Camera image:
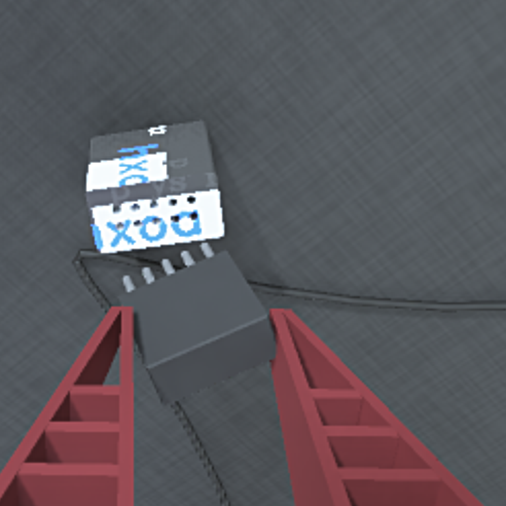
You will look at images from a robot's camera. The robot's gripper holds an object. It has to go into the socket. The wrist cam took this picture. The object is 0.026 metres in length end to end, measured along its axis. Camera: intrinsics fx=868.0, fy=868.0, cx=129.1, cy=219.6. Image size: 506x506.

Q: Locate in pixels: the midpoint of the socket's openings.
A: [155, 213]
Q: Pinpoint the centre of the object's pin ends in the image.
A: [168, 270]
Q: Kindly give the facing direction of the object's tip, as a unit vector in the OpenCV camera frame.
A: [-0.22, -0.45, 0.86]
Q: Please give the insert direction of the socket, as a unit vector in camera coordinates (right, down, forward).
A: [0.00, -0.49, 0.87]
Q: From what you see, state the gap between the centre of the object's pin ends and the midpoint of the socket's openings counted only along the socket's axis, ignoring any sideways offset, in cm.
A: 1.98 cm
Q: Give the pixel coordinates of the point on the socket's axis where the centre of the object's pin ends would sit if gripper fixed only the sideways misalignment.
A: [158, 271]
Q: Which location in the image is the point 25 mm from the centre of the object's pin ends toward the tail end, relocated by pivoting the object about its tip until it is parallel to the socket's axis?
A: [175, 366]
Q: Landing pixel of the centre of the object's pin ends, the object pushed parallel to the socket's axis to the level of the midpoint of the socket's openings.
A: [164, 213]
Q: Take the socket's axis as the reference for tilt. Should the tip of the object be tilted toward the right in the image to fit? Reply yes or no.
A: yes
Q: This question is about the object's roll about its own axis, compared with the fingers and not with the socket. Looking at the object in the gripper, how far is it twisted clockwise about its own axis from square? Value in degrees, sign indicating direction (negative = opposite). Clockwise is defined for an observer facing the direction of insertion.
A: -20.8
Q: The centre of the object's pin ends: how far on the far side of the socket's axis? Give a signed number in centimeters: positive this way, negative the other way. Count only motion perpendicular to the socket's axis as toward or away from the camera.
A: 0.00
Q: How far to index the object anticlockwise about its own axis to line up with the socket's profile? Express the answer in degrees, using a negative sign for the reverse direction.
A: -10.2
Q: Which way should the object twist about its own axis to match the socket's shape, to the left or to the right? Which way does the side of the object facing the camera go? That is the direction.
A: right
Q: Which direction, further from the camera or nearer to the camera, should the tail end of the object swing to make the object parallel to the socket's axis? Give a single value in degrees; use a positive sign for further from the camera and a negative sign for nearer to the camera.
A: 0.6
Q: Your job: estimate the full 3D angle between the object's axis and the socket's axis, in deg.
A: 12.6°
